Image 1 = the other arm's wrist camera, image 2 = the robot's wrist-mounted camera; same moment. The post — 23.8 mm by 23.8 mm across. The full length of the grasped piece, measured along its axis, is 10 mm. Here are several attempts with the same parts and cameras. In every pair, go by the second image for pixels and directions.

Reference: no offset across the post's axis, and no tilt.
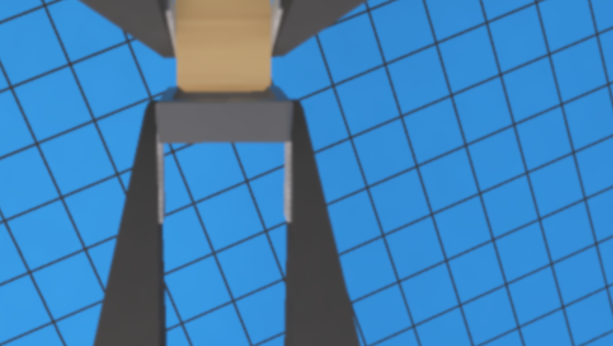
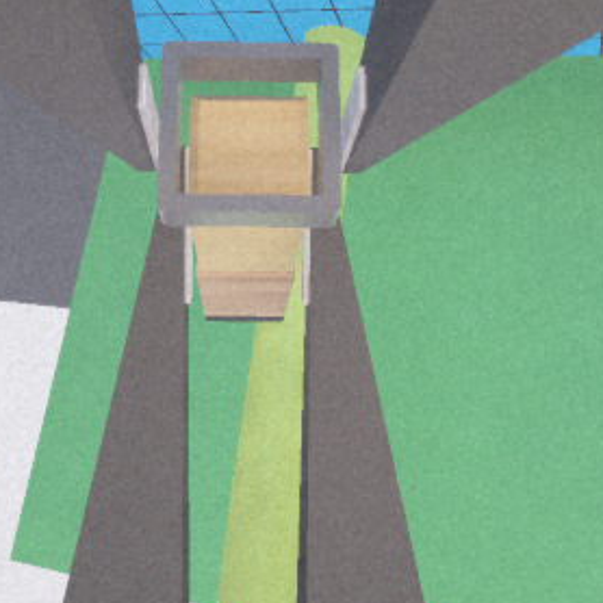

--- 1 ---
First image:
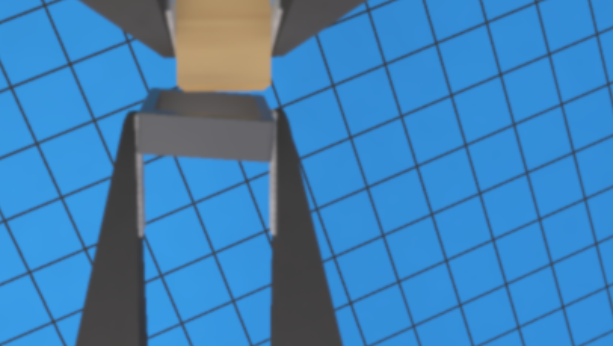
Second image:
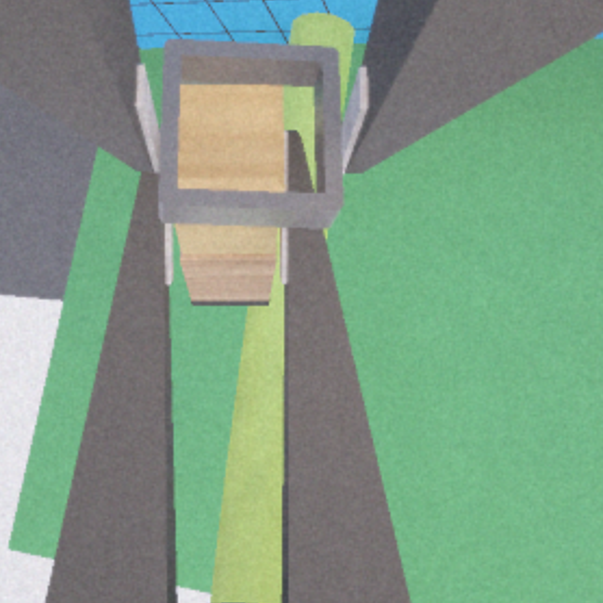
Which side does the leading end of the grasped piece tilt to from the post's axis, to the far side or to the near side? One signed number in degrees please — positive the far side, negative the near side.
-4
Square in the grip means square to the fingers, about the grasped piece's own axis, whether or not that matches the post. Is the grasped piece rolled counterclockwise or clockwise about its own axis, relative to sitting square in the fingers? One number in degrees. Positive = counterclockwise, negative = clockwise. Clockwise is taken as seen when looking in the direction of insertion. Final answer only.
0
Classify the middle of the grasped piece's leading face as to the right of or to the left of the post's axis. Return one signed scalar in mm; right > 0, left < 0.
4.4
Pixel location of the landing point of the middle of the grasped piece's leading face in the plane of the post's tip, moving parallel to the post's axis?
(246, 152)
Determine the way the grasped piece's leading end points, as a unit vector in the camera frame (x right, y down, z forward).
[-0.09, 0.30, 0.95]

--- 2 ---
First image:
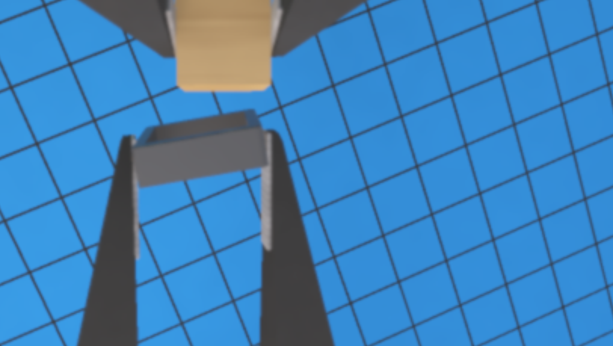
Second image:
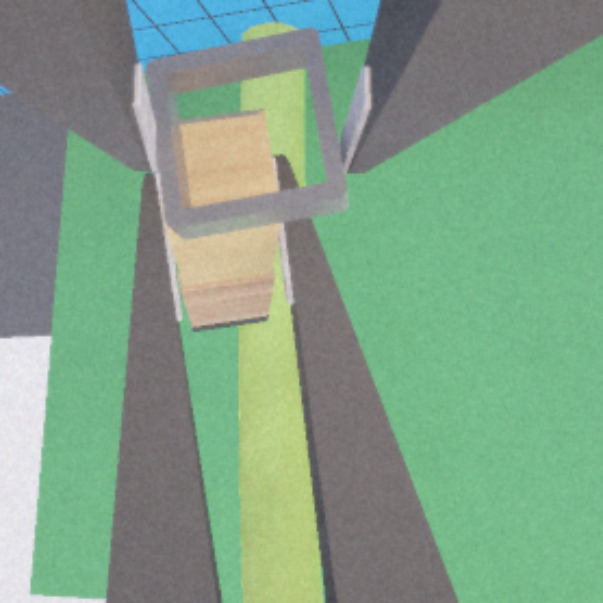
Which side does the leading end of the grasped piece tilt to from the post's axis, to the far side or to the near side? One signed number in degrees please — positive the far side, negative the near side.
2
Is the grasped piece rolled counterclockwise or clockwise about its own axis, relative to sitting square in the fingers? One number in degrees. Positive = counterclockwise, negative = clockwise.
9
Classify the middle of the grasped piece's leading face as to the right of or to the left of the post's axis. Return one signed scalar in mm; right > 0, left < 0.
7.1
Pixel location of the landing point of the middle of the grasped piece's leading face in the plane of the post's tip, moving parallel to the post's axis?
(250, 162)
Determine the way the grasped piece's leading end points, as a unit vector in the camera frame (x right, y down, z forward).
[0.15, 0.20, 0.97]
